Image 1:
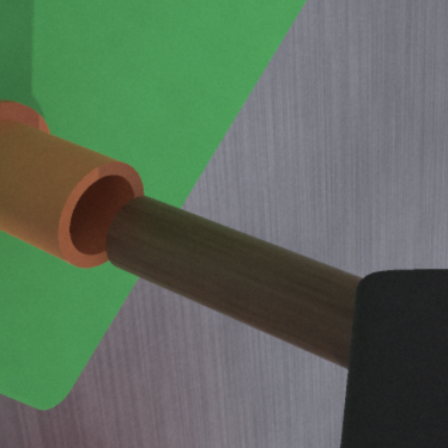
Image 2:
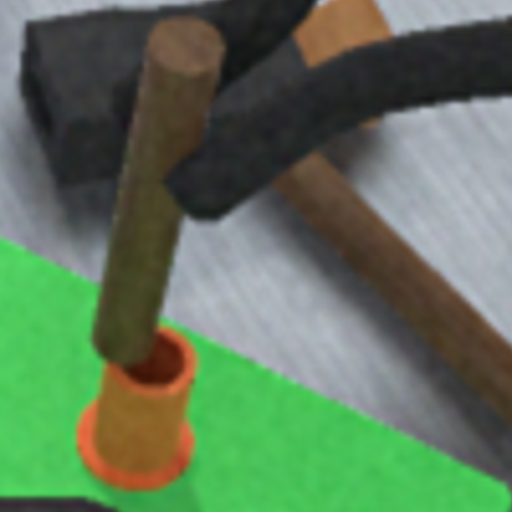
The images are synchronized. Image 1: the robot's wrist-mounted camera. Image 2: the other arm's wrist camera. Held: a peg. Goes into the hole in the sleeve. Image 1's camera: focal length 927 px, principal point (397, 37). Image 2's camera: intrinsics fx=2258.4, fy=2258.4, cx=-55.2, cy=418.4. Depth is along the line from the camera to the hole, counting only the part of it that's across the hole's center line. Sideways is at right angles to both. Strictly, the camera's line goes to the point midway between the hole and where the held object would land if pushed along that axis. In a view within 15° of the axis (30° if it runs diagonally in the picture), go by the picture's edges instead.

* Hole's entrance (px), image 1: (103, 214)
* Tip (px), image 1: (134, 232)
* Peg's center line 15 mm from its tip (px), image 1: (241, 275)
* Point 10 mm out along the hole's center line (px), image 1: (173, 245)
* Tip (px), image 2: (122, 339)
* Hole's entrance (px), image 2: (151, 359)
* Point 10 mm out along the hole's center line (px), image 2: (161, 311)
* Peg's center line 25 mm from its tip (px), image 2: (149, 215)
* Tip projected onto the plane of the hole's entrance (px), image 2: (121, 346)
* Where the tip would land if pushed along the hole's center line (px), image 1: (125, 228)

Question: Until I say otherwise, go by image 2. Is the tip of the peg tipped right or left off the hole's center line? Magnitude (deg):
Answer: 1° left

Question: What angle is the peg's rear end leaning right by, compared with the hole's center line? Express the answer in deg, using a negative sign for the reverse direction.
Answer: 1

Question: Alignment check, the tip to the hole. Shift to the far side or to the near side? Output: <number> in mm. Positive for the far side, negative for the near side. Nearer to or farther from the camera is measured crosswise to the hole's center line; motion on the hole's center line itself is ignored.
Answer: -1.1

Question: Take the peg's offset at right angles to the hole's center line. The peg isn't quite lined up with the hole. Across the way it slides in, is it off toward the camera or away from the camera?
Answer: away

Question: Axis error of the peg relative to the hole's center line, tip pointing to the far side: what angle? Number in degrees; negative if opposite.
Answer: 1

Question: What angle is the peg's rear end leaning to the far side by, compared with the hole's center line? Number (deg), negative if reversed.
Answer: -1
